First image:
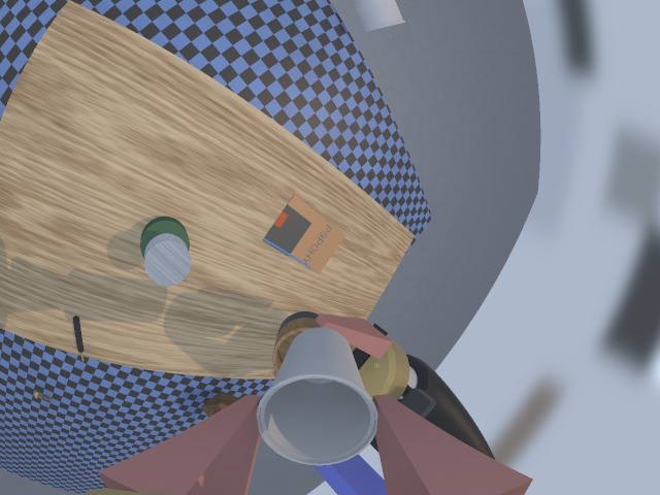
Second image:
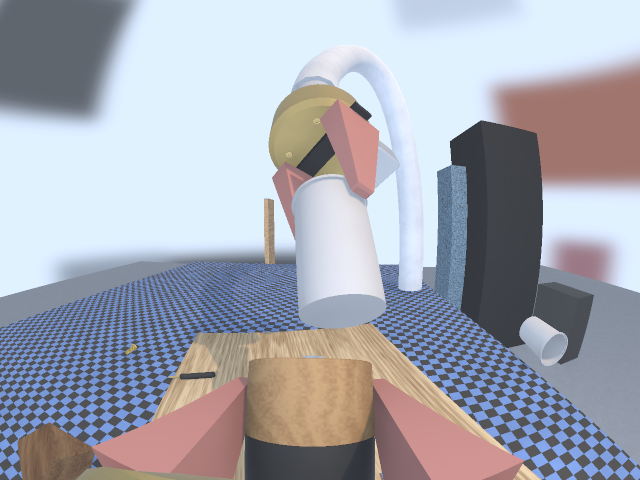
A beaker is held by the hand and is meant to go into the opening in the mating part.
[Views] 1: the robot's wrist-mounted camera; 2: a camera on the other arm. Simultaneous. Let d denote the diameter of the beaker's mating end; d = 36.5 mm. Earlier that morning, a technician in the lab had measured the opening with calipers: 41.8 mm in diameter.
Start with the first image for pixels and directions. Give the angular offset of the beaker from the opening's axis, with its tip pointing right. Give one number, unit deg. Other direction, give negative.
+6
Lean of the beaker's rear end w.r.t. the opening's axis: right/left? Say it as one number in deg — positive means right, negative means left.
-6
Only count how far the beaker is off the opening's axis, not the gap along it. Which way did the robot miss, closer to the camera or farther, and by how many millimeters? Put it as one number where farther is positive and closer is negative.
-10.5 mm
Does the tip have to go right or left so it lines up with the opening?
left
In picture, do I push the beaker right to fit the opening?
No
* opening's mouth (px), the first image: (307, 360)
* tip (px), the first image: (320, 356)
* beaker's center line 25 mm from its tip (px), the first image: (319, 376)
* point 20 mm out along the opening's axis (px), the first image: (308, 373)
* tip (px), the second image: (343, 313)
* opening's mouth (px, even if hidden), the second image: (310, 366)
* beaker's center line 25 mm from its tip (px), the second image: (337, 264)
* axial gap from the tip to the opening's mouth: 21.9 mm
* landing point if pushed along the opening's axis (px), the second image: (344, 366)
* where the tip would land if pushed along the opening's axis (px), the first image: (317, 344)
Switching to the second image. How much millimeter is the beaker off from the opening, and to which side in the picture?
13.1 mm to the right
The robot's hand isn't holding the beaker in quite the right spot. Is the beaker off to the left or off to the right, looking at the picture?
It's off to the right.
